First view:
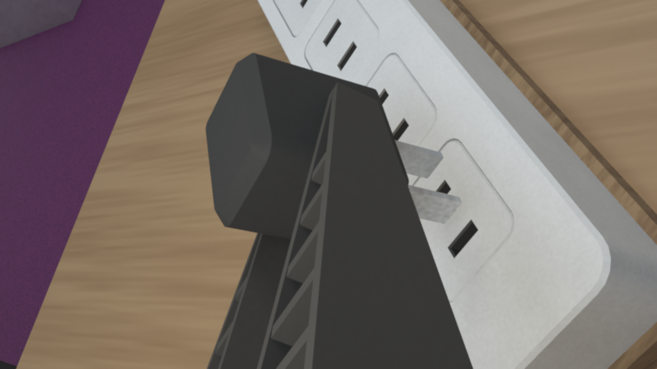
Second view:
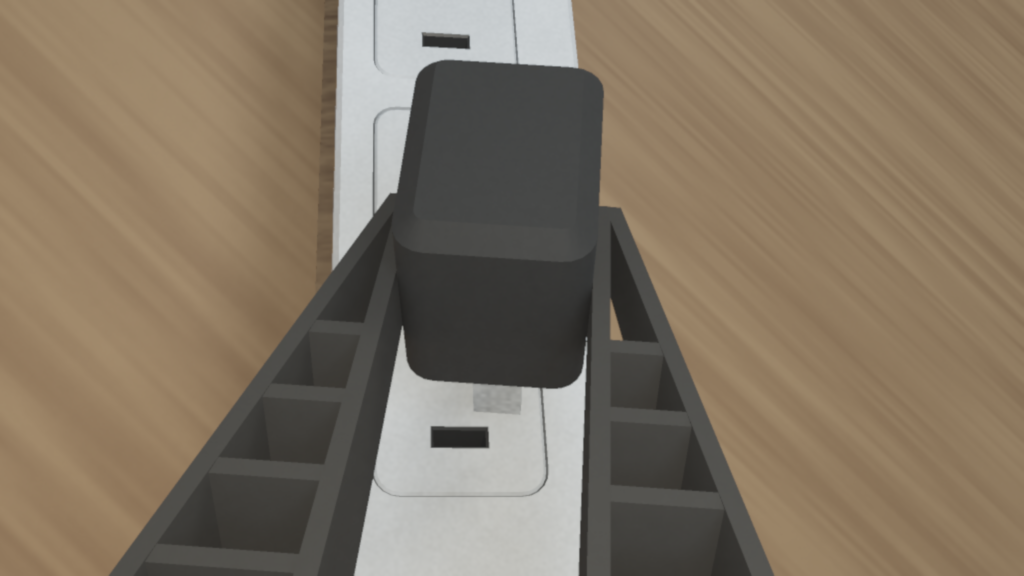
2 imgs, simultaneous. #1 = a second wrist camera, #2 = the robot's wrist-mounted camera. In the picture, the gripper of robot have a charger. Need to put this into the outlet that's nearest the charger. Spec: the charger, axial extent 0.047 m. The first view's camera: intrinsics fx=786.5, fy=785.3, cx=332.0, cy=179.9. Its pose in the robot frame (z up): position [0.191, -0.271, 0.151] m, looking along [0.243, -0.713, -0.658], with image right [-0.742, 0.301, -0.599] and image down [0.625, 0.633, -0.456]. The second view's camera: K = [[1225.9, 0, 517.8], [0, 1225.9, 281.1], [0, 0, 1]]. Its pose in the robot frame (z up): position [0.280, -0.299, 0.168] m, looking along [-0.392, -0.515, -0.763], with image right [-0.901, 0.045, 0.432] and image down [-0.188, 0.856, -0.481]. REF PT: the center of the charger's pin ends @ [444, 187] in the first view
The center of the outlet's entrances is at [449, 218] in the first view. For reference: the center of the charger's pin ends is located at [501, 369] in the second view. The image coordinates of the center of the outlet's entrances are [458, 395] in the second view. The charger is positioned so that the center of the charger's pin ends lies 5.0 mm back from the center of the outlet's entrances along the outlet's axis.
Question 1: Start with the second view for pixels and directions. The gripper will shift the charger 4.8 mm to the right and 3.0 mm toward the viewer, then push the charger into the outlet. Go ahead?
No. That move goes the wrong way. Swing the charger's rear end 8° to the right and 3° toward the viewer, pivoting on its leading end. Twist it 8° anticlockwise, as seen from its rear end. Move the charger 4.8 mm to the left and 3.0 mm toward the viewer. Then guide it straight in.
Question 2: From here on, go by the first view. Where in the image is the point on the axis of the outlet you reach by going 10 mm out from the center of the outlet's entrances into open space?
[413, 206]
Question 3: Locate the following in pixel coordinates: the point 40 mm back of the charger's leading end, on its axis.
[262, 143]
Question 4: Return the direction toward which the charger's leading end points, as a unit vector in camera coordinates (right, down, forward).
[0.87, 0.20, 0.44]
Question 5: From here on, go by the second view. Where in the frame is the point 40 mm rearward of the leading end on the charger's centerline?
[502, 181]
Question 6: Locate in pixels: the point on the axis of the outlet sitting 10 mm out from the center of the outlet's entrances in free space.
[466, 362]
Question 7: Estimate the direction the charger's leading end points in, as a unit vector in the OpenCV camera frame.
[-0.01, 0.58, 0.81]
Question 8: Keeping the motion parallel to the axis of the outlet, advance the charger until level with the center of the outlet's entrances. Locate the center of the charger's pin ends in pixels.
[496, 385]
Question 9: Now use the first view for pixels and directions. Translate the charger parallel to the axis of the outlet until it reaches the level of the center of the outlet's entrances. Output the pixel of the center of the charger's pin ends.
[461, 193]
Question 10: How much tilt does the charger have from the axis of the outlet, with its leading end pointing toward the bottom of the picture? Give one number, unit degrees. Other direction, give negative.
-4
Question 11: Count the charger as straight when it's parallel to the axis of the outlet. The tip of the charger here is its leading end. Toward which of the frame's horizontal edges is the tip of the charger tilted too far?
Toward the top edge
